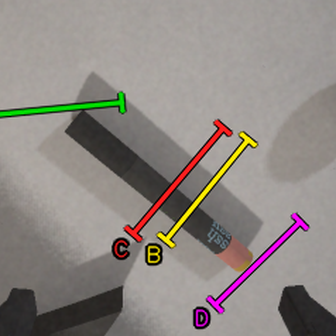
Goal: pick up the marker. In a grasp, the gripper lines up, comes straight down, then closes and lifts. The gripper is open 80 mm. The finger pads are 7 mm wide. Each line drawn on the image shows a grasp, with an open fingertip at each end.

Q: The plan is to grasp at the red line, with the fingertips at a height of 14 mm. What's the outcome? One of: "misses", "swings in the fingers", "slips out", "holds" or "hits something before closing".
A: slips out
